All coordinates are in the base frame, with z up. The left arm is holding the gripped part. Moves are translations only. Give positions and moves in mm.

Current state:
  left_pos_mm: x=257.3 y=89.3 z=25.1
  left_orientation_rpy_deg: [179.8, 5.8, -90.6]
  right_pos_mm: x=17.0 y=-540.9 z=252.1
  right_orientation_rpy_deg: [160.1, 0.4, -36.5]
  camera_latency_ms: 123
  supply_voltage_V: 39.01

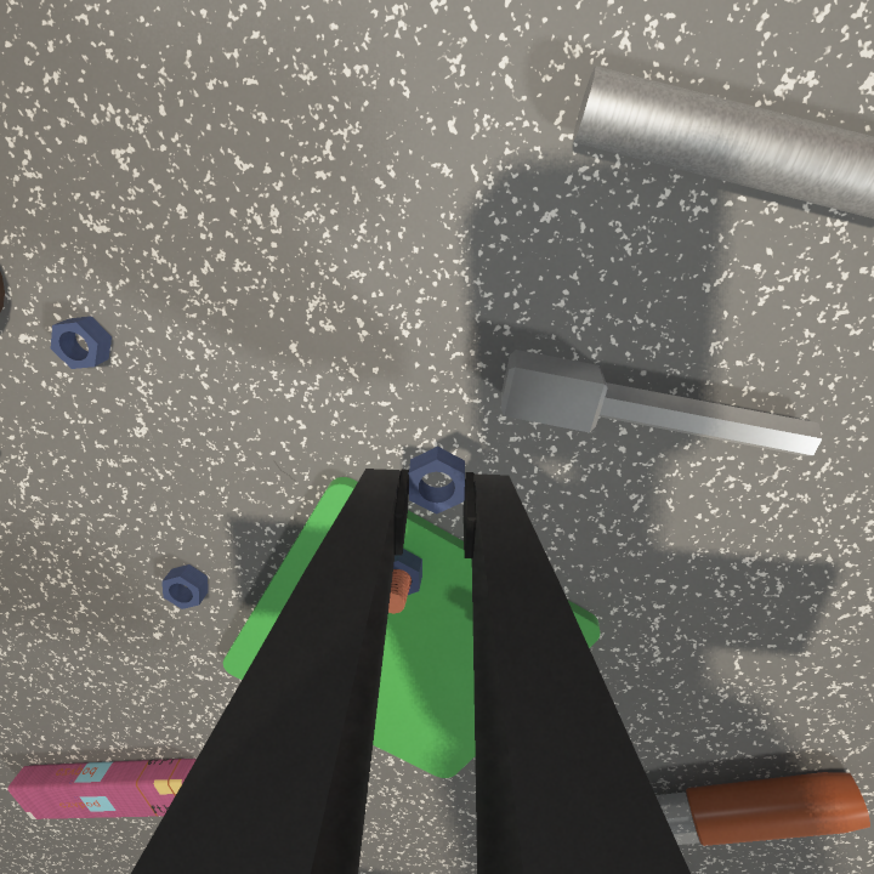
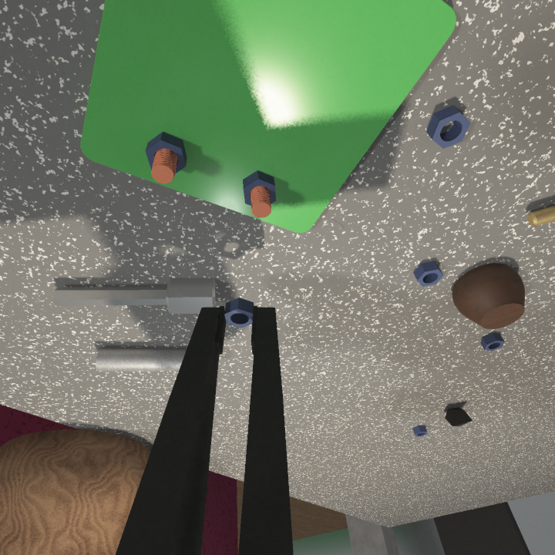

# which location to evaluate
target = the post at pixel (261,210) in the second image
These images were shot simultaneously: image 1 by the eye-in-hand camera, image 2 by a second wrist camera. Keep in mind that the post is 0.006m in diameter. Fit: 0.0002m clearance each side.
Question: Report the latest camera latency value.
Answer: 123 ms

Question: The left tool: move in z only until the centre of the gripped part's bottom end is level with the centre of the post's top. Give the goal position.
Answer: x=257.3 y=89.3 z=19.9

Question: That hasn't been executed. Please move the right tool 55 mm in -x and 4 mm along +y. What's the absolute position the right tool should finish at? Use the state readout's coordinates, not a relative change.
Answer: x=-38.0 y=-536.9 z=252.1
